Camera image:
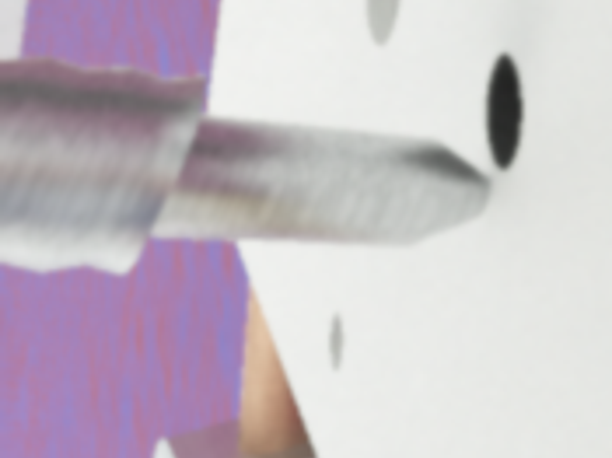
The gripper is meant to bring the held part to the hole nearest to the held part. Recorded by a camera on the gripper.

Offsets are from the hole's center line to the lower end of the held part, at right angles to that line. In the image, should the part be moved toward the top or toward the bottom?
Top
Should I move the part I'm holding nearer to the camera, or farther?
I should move it nearer.
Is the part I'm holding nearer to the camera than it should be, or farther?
It's farther than it should be.
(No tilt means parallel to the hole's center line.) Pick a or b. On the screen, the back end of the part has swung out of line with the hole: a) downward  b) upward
b
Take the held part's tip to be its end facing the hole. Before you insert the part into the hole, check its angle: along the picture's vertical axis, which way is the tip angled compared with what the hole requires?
Down
